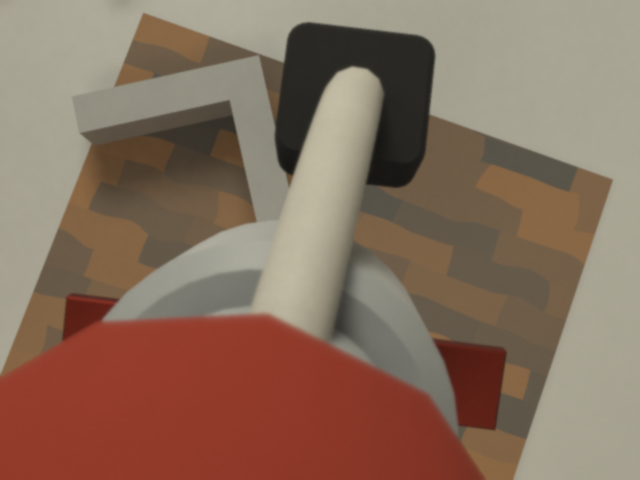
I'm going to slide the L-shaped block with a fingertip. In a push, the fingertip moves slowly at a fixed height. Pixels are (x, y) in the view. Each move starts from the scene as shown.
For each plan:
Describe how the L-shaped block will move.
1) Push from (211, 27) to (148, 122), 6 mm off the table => It slides, and turns counterclockwise by about 20° (seen from above).
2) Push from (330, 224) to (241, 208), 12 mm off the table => It slides, and turns clockwise by about 25° (seen from above).
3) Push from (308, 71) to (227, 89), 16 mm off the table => It slides, and turns counterclockwise by about 20° (seen from above).
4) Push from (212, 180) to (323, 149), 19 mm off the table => It slides, and turns counterclockwise by about 25° (seen from above).
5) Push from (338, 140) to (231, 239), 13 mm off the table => It slides, and turns clockwise by about 30° (seen from above).
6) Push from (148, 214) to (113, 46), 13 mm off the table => It slides, and turns clockwise by about 35° (seen from above).
